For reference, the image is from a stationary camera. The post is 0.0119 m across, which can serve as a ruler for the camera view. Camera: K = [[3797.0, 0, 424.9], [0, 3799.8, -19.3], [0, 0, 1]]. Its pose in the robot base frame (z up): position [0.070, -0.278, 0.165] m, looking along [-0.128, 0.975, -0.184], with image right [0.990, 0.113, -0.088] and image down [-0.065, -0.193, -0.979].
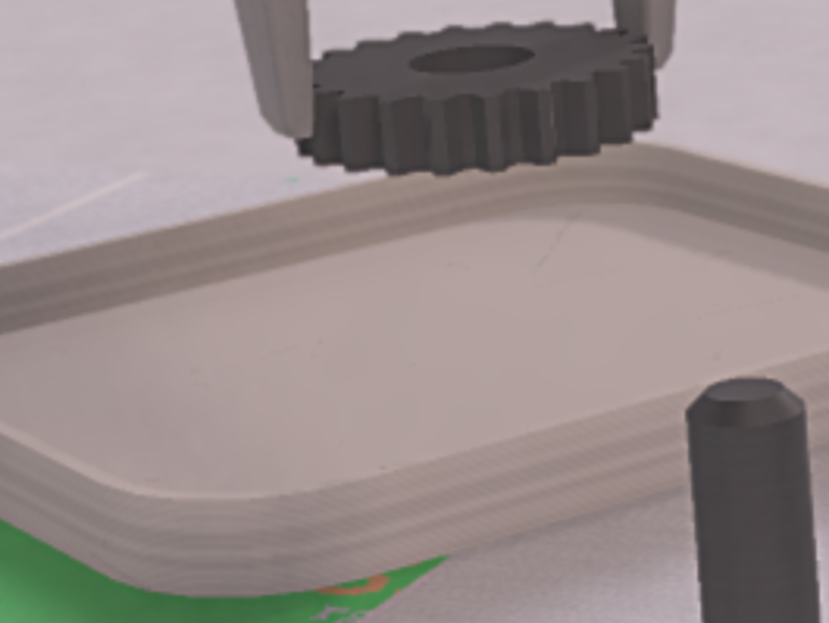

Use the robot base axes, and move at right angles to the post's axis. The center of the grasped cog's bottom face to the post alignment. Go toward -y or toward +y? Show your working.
Move to the right ≈ 23.7 mm, along [1.00, 0.09, 0.00]
Move away from the viewer ≈ 7.9 mm, along [-0.09, 1.00, 0.00]
y: 23.7 × 0.09 + 7.9 × 1.0 = 10.0 mm
Answer: +y

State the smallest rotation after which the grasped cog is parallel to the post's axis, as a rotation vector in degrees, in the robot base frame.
[0, 0, 0]

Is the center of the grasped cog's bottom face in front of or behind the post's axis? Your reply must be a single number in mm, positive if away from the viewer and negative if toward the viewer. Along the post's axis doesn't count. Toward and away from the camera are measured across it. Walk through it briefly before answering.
Lower end at (477, 131), post at (743, 389)
Gap along the axis ≈ 29.8 mm
Pushed straight on, it lands at (503, 431)
Its miss has a component of 24.2 px toward the viewer
Scale that way ≈ 3.06 px/mm
Offset = 24.2 / 3.06 = 7.9 mm
Answer: -7.9

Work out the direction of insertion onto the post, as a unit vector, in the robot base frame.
[0.00, 0.00, -1.00]

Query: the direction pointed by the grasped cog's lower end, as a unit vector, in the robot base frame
[0.00, 0.00, -1.00]

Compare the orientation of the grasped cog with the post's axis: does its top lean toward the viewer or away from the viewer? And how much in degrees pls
0°

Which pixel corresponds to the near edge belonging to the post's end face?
(746, 400)

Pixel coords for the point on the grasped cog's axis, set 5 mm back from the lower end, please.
(472, 80)

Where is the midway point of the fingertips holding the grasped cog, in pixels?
(471, 100)

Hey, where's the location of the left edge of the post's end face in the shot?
(703, 392)

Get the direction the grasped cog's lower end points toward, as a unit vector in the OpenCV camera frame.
[0.09, 0.98, 0.18]

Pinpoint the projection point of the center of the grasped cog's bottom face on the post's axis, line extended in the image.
(721, 94)
